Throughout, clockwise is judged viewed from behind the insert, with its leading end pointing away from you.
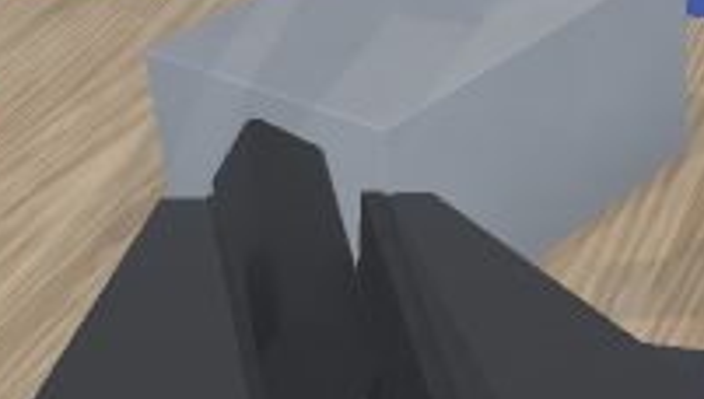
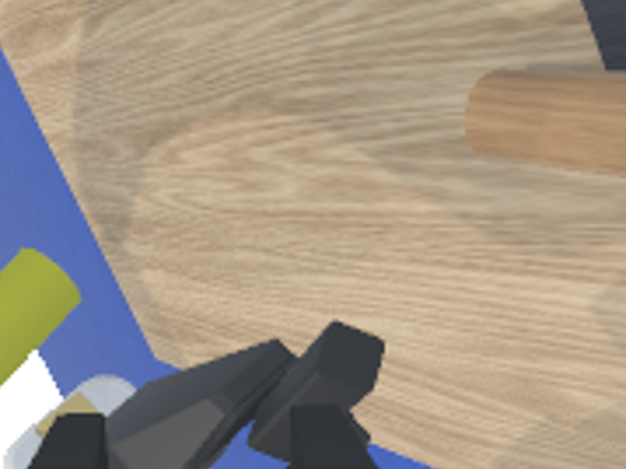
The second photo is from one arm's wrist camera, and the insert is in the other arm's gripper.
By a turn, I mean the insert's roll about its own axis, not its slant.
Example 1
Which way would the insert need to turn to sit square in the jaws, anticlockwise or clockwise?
anticlockwise
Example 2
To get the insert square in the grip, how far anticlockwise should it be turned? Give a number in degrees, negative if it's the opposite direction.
28
